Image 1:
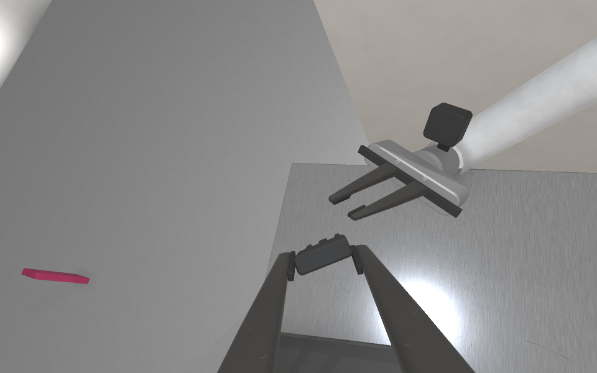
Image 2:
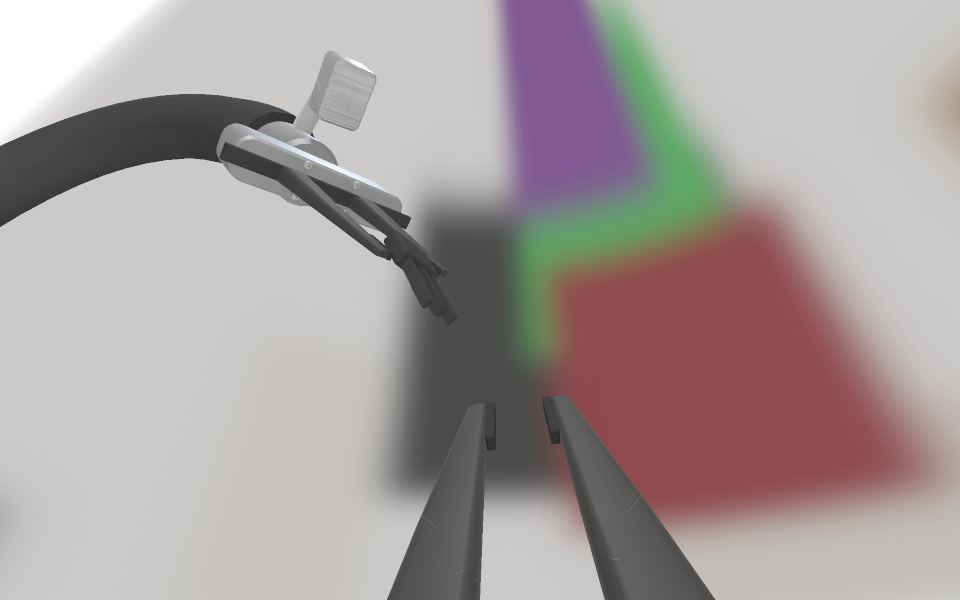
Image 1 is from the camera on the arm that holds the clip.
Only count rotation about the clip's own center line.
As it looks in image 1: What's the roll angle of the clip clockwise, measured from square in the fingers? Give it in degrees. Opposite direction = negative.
-16
